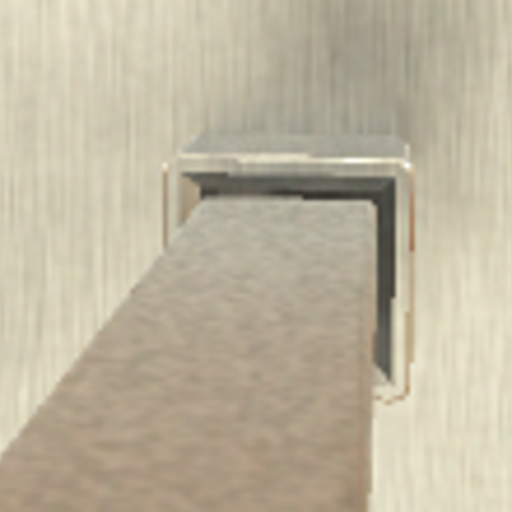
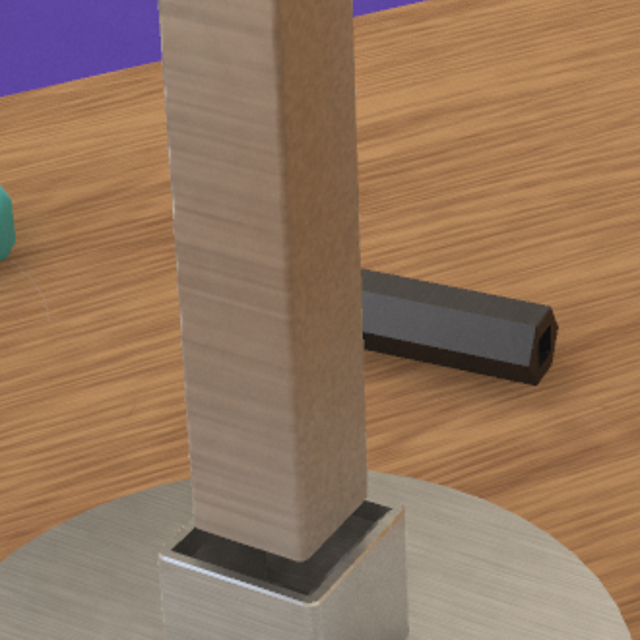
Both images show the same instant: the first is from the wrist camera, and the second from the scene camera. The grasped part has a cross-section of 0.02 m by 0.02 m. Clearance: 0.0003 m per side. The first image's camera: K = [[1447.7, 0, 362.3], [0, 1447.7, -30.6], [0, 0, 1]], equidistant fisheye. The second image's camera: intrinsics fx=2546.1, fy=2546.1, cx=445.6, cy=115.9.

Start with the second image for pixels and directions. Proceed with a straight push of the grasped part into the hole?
Yes. It's lined up and straight, so push it straight in.
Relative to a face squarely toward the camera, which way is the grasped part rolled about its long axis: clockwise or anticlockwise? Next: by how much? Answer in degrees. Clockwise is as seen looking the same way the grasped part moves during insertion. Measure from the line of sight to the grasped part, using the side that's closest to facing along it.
Clockwise, 33°
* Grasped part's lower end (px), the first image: (286, 286)
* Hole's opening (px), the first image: (286, 280)
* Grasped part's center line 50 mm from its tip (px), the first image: (243, 425)
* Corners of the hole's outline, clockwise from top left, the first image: (197, 189), (378, 193), (375, 369), (197, 364)
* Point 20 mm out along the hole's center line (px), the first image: (273, 322)
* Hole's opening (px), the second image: (282, 529)
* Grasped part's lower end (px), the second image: (281, 509)
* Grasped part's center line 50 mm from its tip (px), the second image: (267, 222)
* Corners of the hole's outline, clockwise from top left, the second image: (188, 547), (261, 476), (374, 511), (305, 585)
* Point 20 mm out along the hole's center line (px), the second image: (276, 419)
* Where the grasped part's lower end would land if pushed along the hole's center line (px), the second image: (282, 528)
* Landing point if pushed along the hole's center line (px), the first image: (289, 279)
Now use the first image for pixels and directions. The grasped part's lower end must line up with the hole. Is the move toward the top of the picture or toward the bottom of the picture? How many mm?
0 mm
